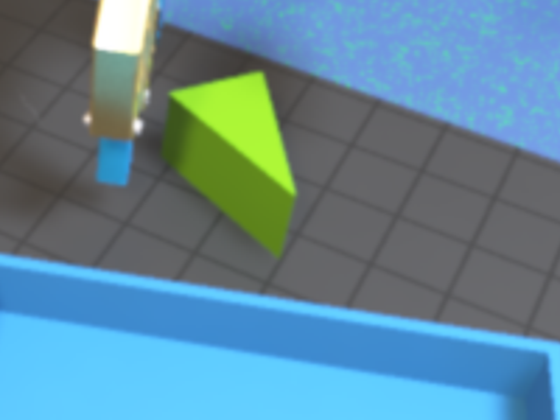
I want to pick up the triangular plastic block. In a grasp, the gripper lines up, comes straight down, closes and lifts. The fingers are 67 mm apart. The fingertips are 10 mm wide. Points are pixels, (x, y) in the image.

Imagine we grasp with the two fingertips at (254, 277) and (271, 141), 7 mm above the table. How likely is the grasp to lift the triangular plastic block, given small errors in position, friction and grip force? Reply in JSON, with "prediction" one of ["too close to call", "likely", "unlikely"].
{"prediction": "too close to call"}
